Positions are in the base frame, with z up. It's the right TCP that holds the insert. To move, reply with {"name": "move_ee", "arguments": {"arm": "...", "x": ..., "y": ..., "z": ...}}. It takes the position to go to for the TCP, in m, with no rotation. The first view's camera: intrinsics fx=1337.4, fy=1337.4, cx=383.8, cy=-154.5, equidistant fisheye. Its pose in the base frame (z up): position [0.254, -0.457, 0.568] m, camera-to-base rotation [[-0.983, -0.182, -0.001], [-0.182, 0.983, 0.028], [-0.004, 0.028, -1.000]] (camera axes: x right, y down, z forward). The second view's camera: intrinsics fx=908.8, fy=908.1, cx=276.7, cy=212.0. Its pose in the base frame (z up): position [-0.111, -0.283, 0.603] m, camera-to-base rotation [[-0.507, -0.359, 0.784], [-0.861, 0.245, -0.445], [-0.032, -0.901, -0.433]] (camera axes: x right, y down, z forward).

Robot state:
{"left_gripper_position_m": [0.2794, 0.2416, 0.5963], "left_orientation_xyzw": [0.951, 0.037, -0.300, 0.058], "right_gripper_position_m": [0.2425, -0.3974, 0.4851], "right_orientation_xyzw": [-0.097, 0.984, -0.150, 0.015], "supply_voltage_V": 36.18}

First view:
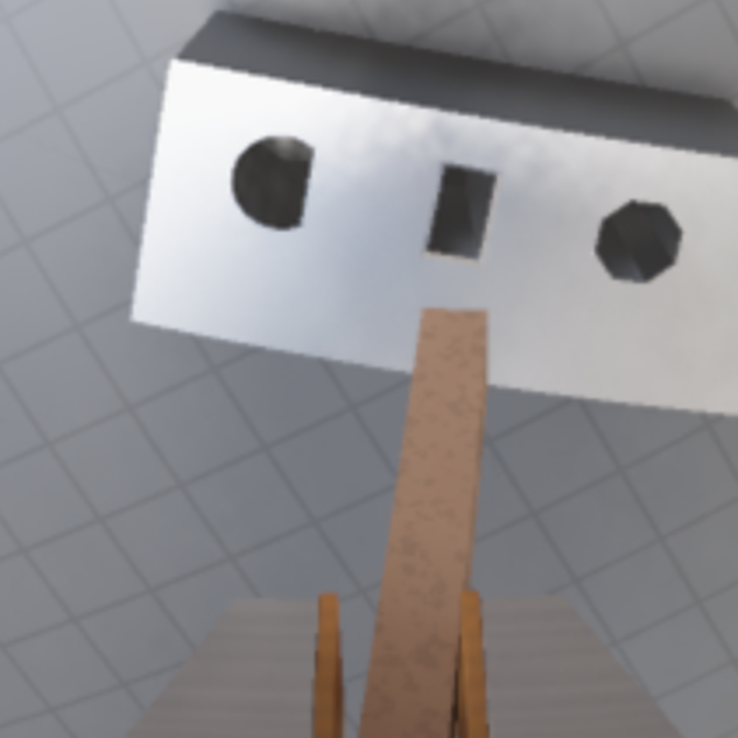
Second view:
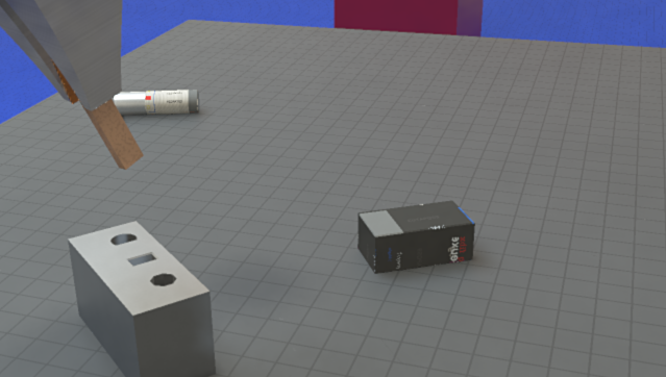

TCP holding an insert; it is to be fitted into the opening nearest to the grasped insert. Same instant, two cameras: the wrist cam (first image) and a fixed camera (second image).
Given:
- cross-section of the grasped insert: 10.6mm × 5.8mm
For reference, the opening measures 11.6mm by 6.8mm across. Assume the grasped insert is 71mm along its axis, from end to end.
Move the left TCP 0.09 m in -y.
{"name": "move_ee", "arguments": {"arm": "left", "x": 0.2794, "y": 0.1516, "z": 0.5963}}

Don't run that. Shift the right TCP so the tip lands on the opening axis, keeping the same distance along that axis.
{"name": "move_ee", "arguments": {"arm": "right", "x": 0.2393, "y": -0.3966, "z": 0.4851}}
